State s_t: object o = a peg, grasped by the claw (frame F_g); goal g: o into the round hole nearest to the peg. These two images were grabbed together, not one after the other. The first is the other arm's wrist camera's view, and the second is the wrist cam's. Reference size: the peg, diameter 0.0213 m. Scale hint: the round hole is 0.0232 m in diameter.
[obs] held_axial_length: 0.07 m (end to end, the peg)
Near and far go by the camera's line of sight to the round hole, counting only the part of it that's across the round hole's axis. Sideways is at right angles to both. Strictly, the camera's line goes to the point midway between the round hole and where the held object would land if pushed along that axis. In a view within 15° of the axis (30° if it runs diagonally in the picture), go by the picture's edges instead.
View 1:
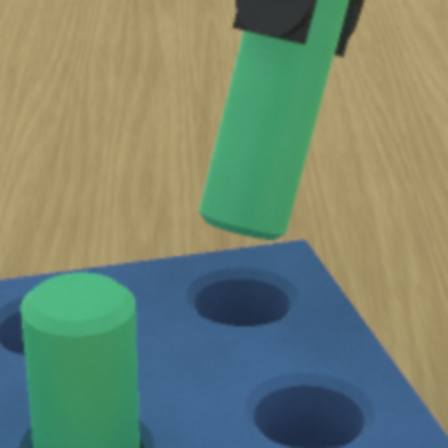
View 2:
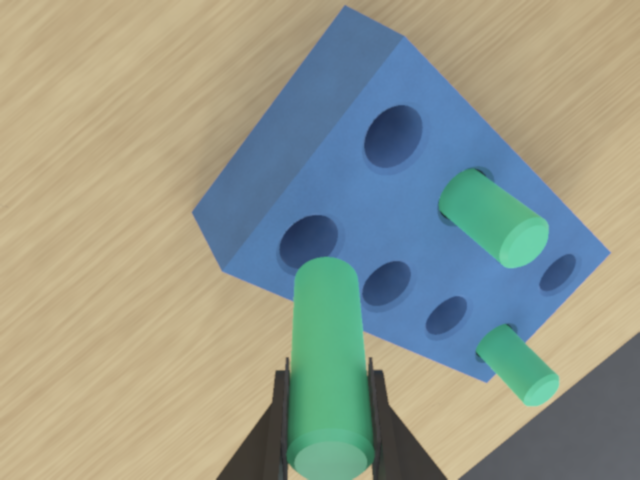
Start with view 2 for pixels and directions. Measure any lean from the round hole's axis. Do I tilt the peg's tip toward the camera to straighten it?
Yes.
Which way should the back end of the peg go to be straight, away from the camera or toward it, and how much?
Away from the camera, 13.0 degrees.
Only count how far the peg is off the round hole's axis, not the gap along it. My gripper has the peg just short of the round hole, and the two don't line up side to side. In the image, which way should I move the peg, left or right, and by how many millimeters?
Right, 2.8 mm
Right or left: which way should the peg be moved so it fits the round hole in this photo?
right
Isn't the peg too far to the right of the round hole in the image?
No
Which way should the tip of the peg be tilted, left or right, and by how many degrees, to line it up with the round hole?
Left, 21.0 degrees
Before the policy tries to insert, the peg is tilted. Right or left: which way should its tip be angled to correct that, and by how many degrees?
Left, 21.0 degrees
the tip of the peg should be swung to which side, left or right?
left
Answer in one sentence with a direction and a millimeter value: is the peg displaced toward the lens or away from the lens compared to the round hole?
It is displaced 1.0 mm away from the lens.
